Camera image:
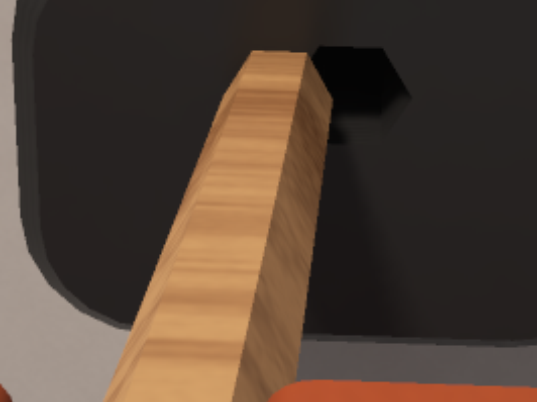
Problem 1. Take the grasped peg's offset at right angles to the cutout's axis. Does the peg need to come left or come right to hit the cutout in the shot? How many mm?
Right, 4.9 mm
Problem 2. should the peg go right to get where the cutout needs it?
yes
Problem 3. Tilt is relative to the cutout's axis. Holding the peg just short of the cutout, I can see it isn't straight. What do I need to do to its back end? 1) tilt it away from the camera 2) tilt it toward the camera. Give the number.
1
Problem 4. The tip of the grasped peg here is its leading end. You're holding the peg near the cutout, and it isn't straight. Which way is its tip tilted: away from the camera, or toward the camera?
away
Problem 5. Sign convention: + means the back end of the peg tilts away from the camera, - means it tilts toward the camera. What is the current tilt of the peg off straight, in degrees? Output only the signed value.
-13
